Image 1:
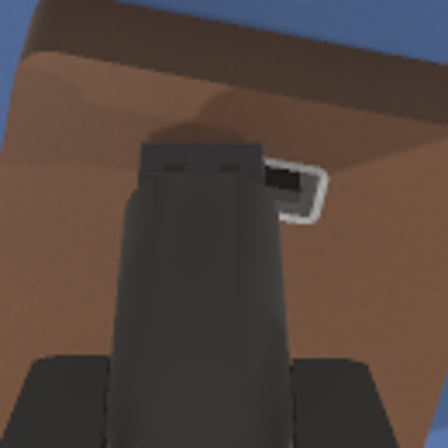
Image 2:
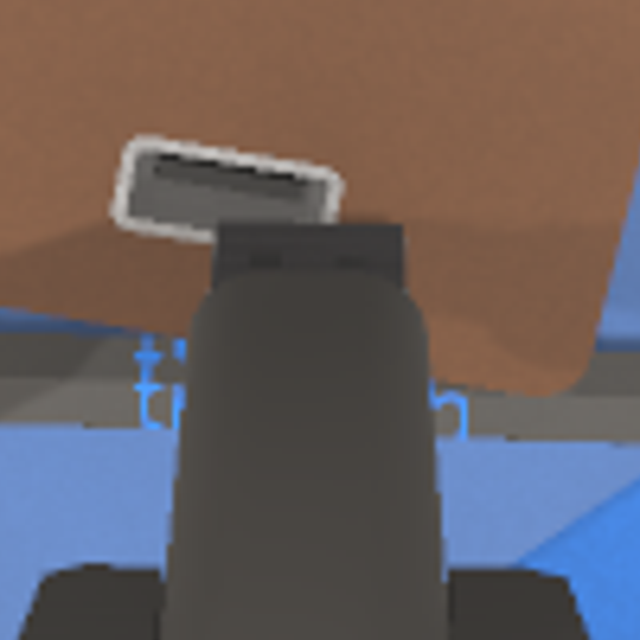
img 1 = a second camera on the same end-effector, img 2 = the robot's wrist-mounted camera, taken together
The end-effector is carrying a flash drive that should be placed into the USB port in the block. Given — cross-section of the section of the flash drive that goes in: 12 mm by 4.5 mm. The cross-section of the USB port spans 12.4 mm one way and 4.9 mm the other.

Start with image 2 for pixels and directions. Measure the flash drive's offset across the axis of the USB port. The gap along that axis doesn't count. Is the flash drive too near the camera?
No

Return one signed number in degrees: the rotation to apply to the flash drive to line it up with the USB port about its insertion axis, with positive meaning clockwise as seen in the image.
11

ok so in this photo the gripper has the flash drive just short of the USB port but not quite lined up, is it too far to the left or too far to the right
too far to the right

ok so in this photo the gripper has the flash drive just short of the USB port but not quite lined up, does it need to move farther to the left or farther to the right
farther to the left
